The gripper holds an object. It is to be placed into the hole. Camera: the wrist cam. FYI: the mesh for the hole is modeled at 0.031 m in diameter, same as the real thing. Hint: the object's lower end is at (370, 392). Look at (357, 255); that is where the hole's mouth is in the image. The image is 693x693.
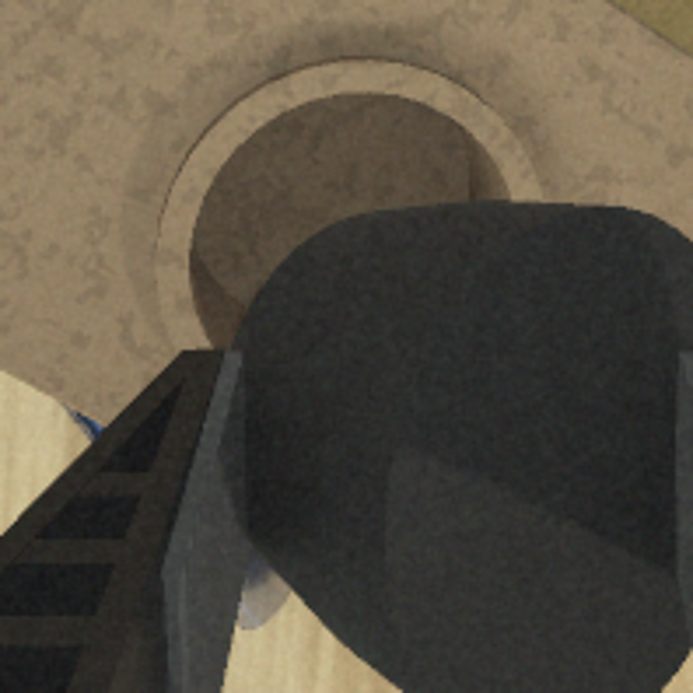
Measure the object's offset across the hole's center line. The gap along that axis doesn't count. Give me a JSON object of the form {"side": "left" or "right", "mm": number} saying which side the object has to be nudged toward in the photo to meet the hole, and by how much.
{"side": "right", "mm": 2.9}
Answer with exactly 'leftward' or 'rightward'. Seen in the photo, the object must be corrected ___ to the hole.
rightward
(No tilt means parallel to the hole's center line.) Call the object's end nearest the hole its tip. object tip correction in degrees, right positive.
30
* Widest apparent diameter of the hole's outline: 338 px
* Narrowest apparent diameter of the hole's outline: 314 px
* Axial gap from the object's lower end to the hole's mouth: 30.3 mm
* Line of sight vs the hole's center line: 20°
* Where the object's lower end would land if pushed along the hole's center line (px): (323, 254)
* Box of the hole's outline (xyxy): [189, 93, 517, 416]
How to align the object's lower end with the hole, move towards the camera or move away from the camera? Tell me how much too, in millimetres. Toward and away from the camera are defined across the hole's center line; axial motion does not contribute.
1.4 mm away
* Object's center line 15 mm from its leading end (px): (510, 443)
